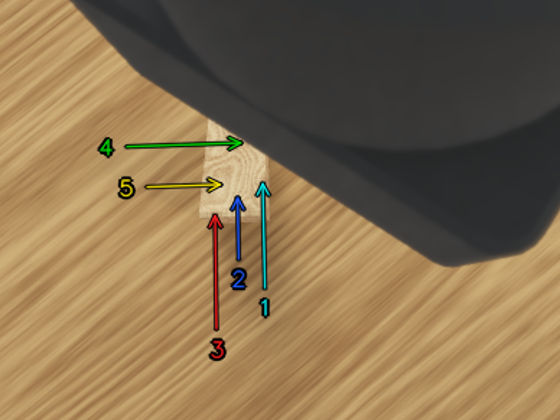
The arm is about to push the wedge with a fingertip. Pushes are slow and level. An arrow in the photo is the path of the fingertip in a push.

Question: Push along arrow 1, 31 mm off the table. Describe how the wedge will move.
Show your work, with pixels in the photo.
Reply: The push goes from (264, 288) to (262, 183).
In the photo, it goes mostly up.
The center of mass is at (236, 182). Projected to the push's height, it's at (232, 177).
The push's line passes right of the center of mass.
Pushing up, right of the center of mass, turns it counterclockwise.
Answer: It slides, and turns counterclockwise by about 35° (seen from above).
